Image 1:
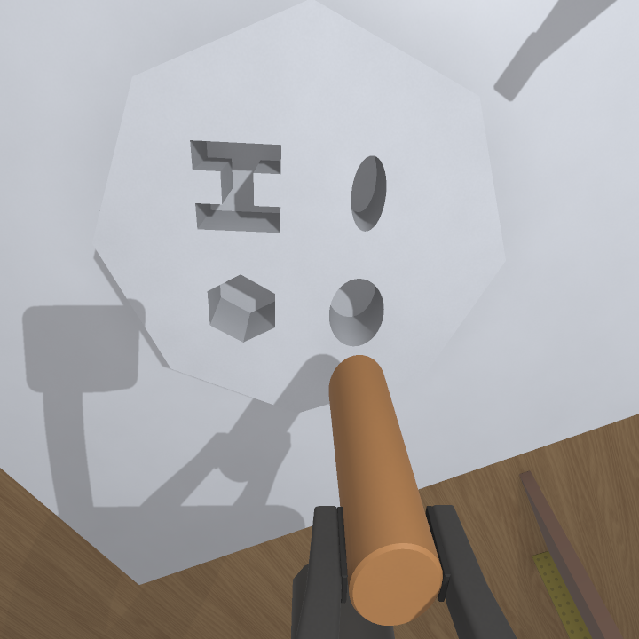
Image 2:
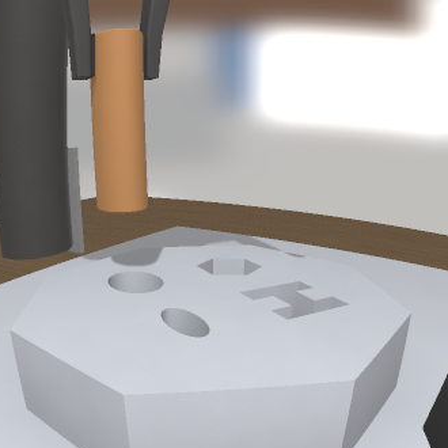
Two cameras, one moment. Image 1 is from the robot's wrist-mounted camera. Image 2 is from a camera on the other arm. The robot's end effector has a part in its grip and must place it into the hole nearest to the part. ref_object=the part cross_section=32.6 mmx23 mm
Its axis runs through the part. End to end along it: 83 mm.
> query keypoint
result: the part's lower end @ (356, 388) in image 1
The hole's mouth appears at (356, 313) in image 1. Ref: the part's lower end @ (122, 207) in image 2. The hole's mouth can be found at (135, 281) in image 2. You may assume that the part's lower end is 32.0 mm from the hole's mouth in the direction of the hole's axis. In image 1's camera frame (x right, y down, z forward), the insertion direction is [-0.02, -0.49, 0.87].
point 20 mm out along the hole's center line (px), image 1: (360, 336)
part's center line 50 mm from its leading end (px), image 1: (375, 484)
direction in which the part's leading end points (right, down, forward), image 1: [-0.04, -0.48, 0.88]
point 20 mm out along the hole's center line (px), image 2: (132, 239)
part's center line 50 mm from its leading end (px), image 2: (117, 103)
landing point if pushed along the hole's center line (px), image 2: (125, 271)
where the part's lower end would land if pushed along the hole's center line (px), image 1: (350, 346)
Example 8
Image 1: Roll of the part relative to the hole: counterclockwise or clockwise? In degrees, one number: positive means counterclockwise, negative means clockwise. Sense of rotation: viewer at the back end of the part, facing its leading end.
3
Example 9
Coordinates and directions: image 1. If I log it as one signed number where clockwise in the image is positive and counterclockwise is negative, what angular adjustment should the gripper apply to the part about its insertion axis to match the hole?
3°
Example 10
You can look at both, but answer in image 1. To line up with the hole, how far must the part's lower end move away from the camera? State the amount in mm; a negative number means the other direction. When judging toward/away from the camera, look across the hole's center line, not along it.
-16
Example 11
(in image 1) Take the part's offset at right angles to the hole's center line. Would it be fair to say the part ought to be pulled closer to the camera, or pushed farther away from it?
pulled
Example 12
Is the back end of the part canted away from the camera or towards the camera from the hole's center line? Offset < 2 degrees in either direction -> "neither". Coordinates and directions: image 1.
neither
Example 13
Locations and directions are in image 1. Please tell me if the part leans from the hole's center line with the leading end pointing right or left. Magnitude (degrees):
left, 1 degree
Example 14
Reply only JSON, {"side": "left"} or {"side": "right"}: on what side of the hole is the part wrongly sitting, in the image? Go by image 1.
{"side": "left"}
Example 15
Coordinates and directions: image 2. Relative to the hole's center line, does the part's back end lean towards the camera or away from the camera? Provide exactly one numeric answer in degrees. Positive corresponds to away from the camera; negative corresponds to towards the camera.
-1
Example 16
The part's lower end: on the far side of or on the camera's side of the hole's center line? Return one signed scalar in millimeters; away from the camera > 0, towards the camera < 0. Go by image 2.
17
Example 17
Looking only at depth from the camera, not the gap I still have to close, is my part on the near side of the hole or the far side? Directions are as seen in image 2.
It's on the far side.
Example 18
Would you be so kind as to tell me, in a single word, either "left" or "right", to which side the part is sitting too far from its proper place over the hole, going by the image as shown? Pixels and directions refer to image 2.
left
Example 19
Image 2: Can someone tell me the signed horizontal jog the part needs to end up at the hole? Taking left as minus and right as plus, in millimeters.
+4 mm
